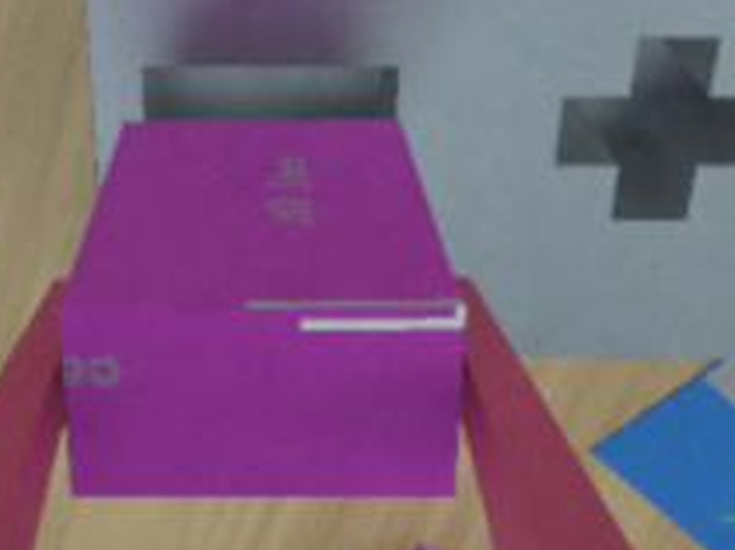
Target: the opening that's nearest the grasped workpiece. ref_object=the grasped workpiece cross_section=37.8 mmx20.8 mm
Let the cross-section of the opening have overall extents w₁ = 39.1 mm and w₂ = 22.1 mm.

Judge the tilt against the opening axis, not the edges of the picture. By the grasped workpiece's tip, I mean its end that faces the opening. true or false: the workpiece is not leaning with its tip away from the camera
false

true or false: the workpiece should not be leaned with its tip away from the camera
true

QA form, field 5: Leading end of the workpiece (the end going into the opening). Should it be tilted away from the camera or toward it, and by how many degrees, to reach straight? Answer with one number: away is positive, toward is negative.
-8°

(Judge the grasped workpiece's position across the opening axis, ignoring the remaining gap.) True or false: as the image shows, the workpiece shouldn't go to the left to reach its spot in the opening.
True

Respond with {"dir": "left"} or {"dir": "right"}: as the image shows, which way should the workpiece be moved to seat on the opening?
{"dir": "right"}

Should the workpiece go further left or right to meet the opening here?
right
